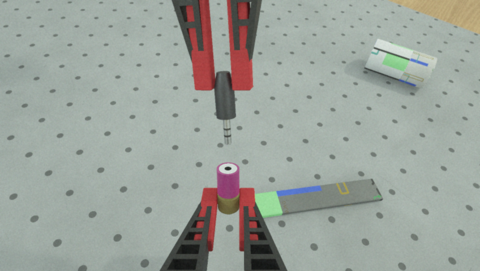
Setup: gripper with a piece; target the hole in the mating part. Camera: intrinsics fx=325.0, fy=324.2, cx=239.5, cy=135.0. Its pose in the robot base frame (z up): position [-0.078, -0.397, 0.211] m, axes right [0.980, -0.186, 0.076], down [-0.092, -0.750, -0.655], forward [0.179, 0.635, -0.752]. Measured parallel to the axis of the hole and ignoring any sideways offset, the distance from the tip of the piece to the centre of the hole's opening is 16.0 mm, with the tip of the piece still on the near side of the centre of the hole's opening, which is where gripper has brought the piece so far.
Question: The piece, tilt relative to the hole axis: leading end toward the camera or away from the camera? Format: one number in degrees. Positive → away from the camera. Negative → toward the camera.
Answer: -7

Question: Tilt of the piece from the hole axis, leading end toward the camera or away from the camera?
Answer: toward

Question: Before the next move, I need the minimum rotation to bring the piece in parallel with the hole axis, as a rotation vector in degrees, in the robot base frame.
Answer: [7, 2, -1]

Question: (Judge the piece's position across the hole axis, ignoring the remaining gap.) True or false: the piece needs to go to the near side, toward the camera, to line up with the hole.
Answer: False

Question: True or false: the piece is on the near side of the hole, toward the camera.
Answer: True

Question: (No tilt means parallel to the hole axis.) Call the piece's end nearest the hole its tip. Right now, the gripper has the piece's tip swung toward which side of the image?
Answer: Right

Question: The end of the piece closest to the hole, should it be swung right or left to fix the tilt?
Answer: It should be swung left.

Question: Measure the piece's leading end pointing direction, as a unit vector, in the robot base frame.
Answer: [0.03, -0.47, -0.88]

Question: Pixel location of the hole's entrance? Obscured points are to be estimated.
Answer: [228, 168]

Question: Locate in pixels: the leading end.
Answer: [228, 143]

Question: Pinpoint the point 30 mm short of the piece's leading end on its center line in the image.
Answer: [223, 83]

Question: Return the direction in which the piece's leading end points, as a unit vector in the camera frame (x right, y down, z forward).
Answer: [0.05, 0.93, 0.37]

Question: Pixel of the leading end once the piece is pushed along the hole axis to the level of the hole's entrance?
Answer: [228, 170]

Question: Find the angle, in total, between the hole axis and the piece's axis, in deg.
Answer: 7°
